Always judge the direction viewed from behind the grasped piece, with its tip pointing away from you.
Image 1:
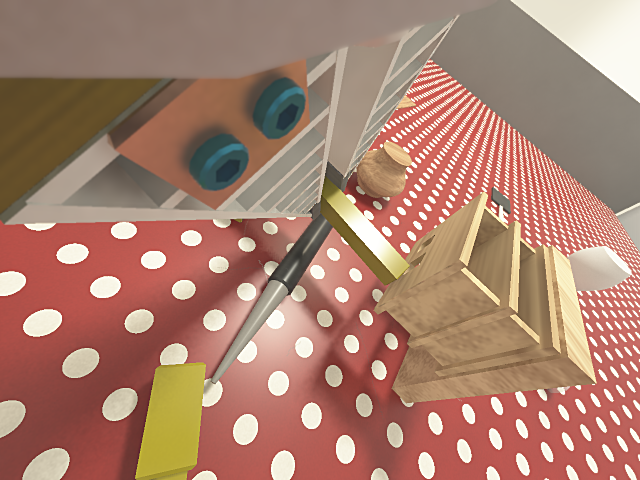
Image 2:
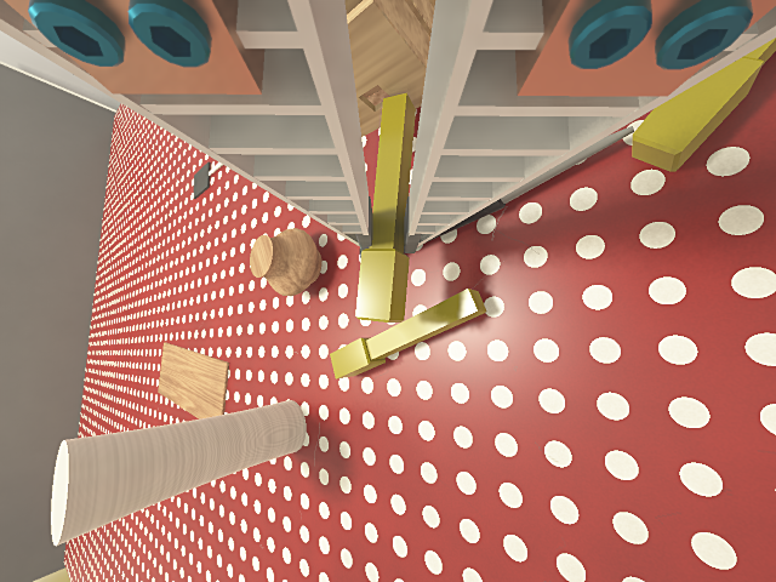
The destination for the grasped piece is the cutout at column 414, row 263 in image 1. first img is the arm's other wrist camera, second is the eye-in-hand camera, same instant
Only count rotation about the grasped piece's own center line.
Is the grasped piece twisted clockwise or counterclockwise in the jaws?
counterclockwise

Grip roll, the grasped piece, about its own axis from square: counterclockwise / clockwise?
counterclockwise
